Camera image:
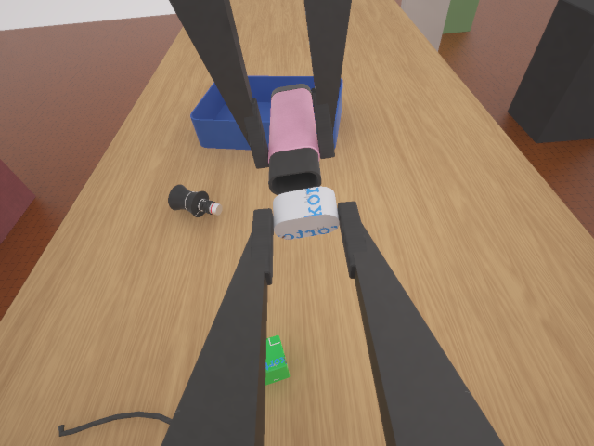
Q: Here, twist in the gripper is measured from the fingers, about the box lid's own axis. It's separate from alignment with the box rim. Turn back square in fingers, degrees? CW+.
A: +8.6°
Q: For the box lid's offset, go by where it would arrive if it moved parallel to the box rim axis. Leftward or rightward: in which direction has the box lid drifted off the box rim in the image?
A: Rightward
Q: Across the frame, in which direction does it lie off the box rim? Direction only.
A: right
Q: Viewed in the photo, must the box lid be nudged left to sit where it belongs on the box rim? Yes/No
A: Yes
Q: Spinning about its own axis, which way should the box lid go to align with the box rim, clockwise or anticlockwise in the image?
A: It should go clockwise.
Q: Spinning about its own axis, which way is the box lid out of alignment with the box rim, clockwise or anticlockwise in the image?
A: It's out anticlockwise.
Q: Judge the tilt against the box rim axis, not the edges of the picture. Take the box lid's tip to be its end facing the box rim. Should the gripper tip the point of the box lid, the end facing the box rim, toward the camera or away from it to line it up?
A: Away from it
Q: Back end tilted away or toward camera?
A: away
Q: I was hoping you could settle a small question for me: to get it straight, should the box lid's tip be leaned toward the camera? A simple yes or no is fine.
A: No
